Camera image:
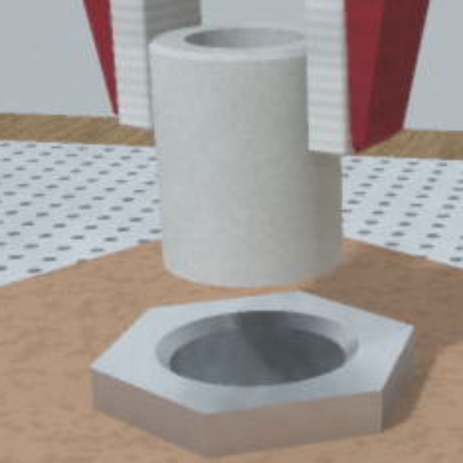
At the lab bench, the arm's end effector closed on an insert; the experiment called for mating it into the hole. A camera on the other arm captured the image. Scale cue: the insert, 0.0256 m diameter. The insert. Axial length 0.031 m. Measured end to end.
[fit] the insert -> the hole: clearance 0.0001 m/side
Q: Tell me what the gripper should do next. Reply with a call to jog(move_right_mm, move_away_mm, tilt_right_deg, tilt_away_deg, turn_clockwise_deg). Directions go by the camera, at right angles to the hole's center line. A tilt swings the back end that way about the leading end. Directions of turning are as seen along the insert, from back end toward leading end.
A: jog(0.0, 0.0, 0, 0, 0)

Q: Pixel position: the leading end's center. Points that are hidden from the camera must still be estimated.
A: (253, 257)

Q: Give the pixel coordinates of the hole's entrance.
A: (257, 345)

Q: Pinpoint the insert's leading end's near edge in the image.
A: (254, 286)

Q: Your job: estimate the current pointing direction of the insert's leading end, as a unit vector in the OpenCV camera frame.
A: [0.01, 0.92, 0.38]

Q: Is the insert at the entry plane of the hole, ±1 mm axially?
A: no

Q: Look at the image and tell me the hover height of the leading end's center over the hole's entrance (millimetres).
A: 14 mm

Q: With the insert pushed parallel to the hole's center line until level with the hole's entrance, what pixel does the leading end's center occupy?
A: (257, 345)
